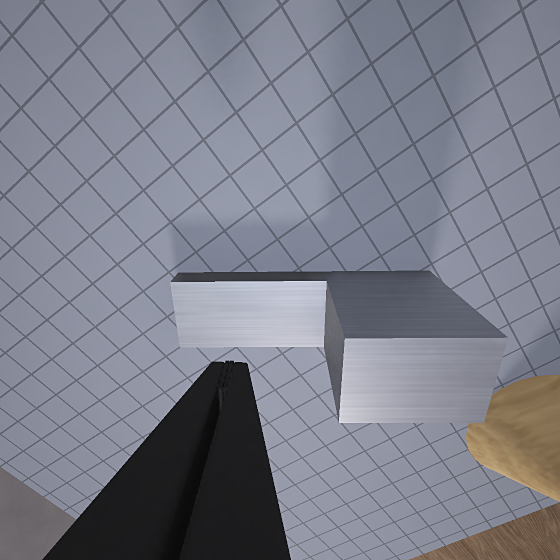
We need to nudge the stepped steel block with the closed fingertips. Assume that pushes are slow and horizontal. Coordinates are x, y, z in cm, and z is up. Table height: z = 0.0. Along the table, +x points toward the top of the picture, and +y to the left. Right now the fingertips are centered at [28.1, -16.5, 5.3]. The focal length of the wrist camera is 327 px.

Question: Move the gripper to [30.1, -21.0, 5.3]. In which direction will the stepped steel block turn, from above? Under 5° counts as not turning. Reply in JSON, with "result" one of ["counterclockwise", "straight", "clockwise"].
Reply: {"result": "clockwise"}

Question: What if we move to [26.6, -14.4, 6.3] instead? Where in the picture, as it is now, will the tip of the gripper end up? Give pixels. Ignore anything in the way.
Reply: [173, 427]

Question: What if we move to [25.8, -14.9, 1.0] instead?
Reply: [214, 360]

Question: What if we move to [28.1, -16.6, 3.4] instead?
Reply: [239, 349]

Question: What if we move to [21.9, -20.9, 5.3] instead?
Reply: [335, 491]

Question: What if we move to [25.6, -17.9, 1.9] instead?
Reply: [271, 375]

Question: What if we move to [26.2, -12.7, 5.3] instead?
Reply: [138, 417]

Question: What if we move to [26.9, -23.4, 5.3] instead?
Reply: [408, 405]
